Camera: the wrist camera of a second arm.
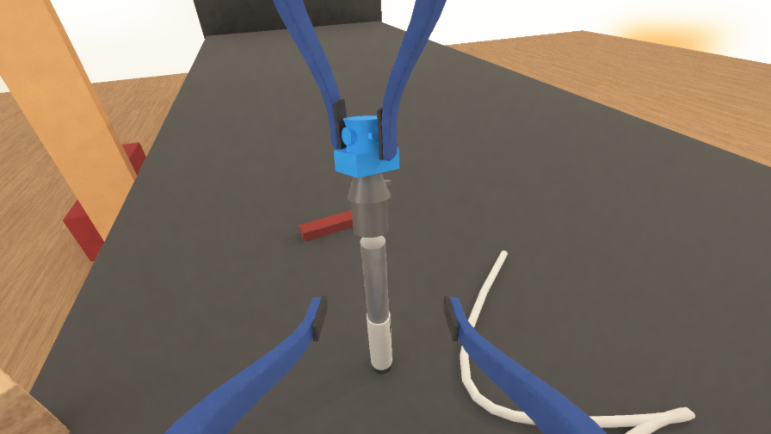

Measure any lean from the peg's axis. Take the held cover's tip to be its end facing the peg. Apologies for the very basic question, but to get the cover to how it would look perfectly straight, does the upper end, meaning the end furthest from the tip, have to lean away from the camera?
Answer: No
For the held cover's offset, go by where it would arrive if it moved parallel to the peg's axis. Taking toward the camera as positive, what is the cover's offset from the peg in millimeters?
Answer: 2.0 mm
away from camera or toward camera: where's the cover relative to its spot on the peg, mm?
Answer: toward camera, 2.0 mm
